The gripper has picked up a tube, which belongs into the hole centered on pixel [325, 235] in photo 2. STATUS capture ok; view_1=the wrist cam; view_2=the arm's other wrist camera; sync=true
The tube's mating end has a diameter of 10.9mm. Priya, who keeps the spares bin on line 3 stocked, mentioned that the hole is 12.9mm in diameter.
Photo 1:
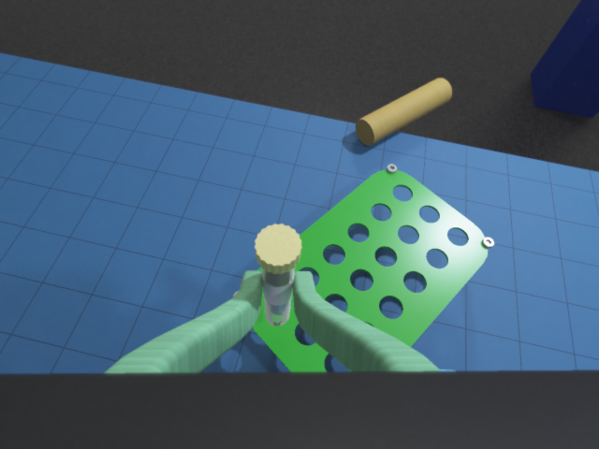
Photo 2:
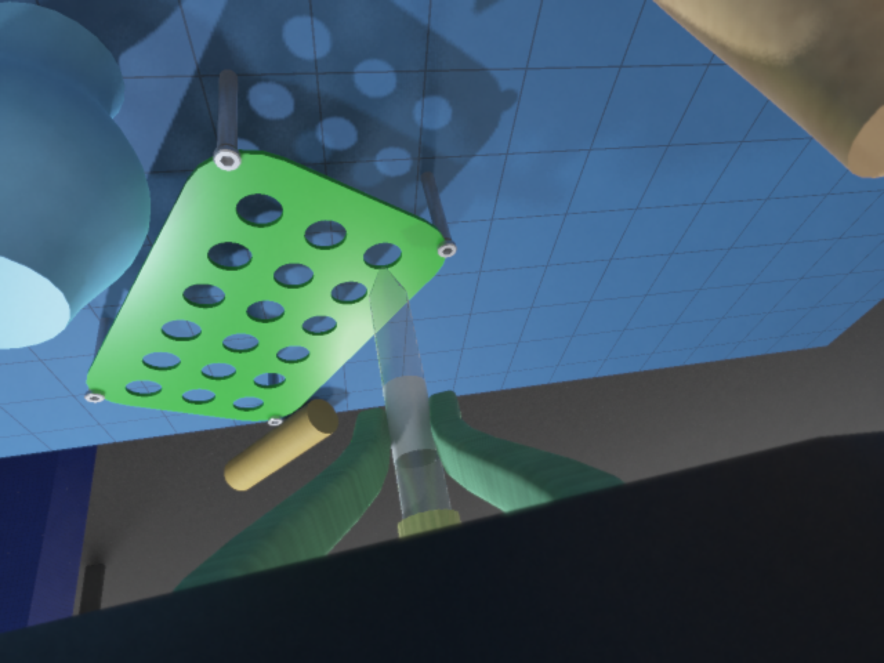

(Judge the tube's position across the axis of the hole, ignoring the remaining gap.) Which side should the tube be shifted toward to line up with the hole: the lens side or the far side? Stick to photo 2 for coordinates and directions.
the far side
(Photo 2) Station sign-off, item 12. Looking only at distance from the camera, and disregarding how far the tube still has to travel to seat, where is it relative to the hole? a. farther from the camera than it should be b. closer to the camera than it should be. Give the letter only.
b
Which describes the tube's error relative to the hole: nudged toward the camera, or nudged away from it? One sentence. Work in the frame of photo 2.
It's nudged toward the camera.
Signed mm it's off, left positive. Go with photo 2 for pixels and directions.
-15.2 mm
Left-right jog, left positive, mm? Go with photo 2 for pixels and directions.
15.2 mm
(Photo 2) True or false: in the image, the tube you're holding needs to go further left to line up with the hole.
True
